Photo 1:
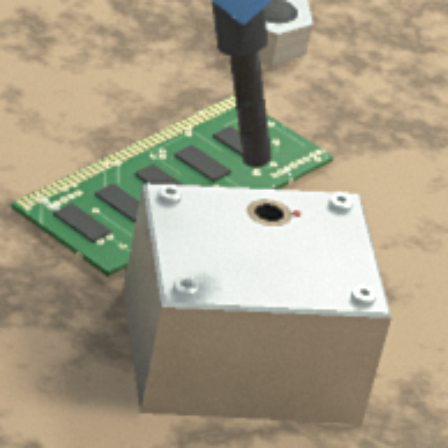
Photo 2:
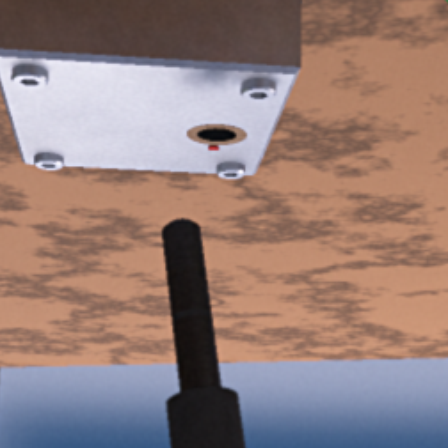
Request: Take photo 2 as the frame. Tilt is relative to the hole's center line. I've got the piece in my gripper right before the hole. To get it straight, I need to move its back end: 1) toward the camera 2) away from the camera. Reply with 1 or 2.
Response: 2

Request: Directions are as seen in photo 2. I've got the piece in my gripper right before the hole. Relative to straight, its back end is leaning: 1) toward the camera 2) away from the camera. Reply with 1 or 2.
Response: 1

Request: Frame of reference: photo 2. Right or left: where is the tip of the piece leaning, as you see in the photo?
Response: left

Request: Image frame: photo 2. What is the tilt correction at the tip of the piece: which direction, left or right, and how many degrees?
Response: Right, 8°

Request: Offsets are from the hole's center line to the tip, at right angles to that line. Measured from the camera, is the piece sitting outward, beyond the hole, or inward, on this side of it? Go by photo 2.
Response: Inward

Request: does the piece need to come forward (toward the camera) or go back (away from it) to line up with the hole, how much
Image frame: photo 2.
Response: back, 7.0 mm

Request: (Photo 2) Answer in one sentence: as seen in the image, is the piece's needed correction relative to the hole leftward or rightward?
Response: Its needed correction is rightward.

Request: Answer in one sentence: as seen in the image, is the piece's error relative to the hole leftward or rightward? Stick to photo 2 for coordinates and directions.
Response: Its error is leftward.

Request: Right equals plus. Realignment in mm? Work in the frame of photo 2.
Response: 5.6 mm
